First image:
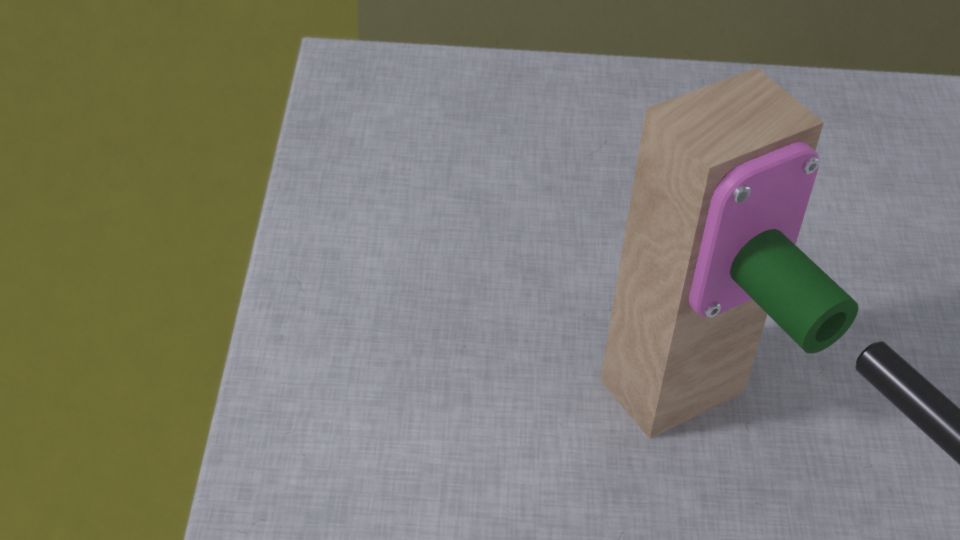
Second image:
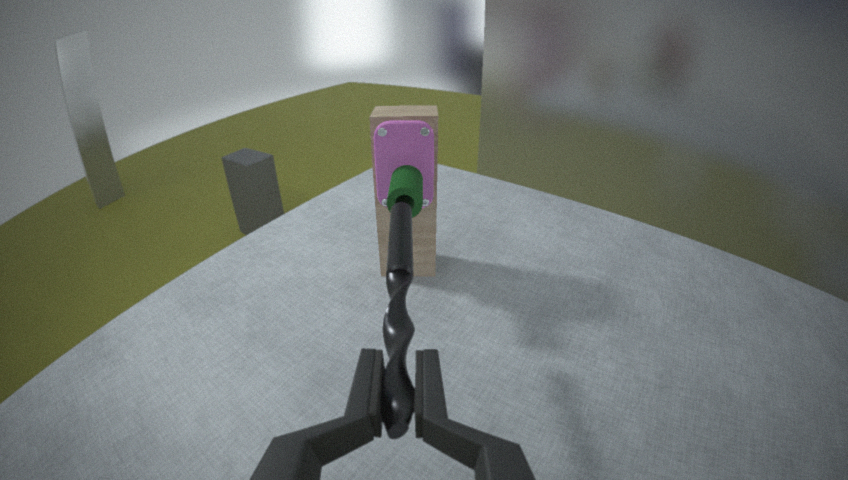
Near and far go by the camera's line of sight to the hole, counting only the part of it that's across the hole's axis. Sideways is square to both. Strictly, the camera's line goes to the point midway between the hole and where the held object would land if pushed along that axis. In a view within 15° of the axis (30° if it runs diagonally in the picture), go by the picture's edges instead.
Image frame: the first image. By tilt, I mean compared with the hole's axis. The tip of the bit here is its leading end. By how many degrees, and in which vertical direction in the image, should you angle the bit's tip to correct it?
1.9° up
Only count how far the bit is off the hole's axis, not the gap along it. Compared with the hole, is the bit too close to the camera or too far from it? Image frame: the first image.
Too close
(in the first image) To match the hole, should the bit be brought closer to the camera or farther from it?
Farther
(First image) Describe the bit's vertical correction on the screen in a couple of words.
Move it down
